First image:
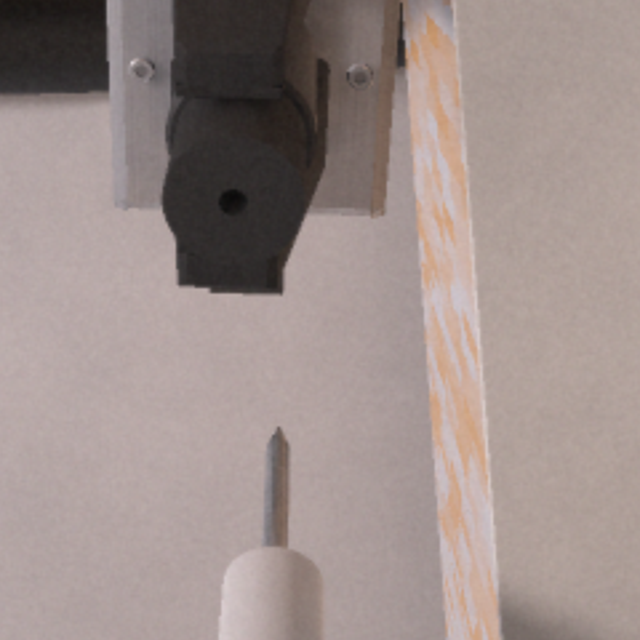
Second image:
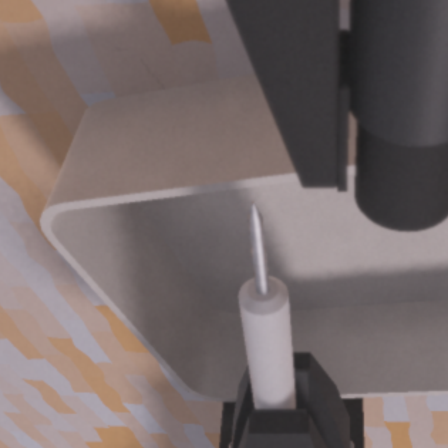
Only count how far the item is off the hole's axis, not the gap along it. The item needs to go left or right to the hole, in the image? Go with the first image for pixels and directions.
Left

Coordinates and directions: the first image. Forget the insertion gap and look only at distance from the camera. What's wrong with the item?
Too far from the camera.
